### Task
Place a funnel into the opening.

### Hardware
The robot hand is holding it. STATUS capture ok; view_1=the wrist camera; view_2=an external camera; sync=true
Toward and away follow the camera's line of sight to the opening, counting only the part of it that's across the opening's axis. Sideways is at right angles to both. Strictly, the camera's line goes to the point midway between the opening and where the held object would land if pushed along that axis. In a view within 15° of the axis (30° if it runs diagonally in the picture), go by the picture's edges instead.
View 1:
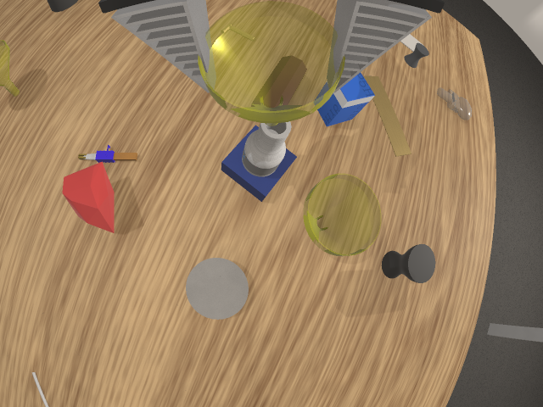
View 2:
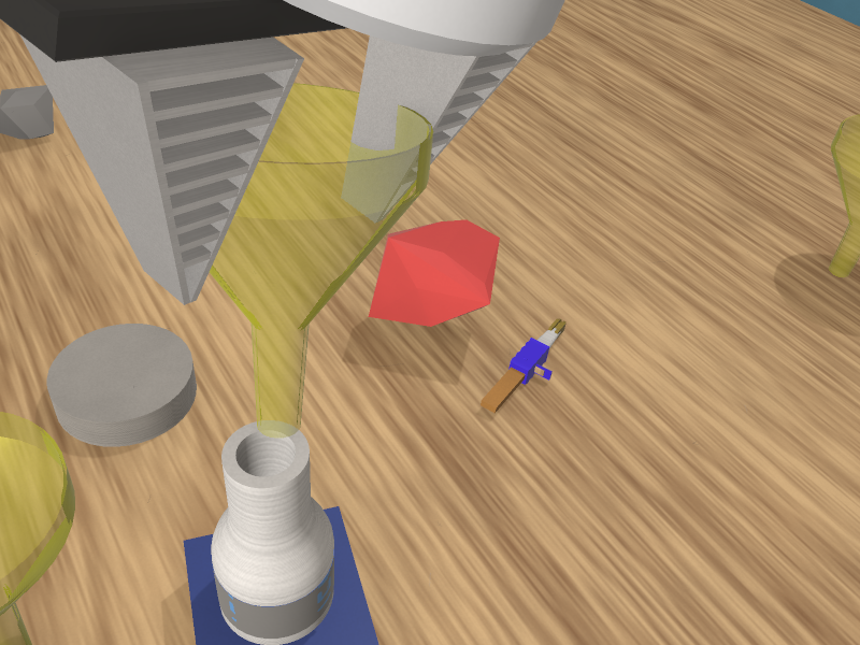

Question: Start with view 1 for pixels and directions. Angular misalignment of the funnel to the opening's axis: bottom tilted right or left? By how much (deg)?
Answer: Right, 8.4°
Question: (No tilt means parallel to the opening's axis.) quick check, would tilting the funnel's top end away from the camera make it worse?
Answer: no
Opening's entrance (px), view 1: (276, 124)
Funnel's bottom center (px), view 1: (271, 119)
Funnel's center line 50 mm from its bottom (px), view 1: (271, 79)
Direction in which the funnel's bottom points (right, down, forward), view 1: [0.00, 0.10, 1.00]
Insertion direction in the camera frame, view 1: [-0.20, 0.21, 0.96]
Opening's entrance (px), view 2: (265, 452)
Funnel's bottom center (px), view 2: (279, 425)
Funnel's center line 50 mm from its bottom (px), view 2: (281, 234)
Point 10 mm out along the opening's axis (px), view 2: (263, 426)
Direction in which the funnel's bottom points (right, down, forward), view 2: [-0.10, 0.88, 0.47]
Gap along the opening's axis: 6.4 mm
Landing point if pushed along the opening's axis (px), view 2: (280, 442)
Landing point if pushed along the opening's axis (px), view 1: (269, 123)
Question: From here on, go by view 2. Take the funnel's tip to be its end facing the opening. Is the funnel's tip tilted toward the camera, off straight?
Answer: Yes.
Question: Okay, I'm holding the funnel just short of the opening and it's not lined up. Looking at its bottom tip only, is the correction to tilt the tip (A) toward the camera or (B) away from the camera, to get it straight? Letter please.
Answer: B
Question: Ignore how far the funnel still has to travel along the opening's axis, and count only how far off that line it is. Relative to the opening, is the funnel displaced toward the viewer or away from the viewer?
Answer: Away from the viewer
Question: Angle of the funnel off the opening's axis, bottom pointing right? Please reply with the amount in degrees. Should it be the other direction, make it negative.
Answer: -3.7
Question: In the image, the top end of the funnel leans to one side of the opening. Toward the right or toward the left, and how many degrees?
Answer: Toward the right, 3.7°
